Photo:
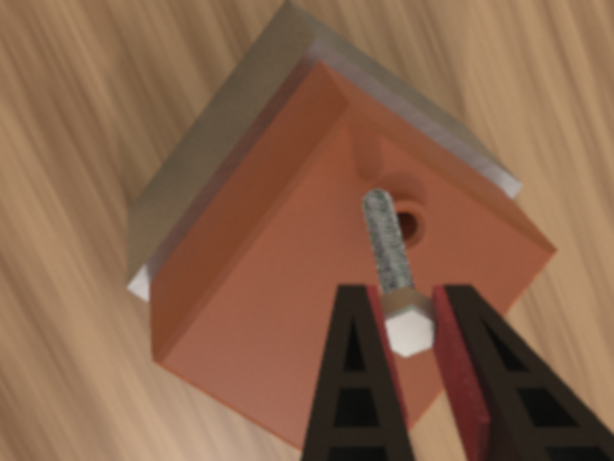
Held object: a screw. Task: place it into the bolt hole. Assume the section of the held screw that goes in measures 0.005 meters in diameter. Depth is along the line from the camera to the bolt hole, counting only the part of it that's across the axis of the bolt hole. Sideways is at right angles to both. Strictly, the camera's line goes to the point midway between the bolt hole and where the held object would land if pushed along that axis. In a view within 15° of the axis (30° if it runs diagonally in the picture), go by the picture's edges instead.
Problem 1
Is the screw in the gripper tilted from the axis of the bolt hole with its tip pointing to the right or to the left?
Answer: right

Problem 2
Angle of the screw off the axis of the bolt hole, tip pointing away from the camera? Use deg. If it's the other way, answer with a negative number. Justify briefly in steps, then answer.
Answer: Tip at [376, 200]
30 mm back along its center line: [404, 313]
If it were straight, that would be at [425, 284]
The difference has a component of 16.7 px further from the camera
At about 6.33 px/mm, that's 16.7 / 6.33 = 2.6 mm
Its back end leans asin(2.6 / 30) = 5° that way, so its tip points nearer to the camera
Final answer: -5

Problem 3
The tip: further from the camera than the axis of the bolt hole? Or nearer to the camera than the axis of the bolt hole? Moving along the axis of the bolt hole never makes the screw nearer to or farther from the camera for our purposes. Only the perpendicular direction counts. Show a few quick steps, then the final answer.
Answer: Tip at [376, 200], bolt hole at [403, 228]
Gap along the axis ≈ 0.5 mm
Pushed straight in, it lands at [375, 199]
Its miss has a component of 39.1 px nearer to the camera
Scale that way ≈ 5.39 px/mm
Offset = 39.1 / 5.39 = 7.3 mm
Final answer: nearer

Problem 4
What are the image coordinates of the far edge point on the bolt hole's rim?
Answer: [411, 241]

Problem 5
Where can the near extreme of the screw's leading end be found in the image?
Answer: [369, 190]

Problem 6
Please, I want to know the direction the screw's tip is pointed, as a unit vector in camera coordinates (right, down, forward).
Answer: [0.00, -0.37, 0.93]
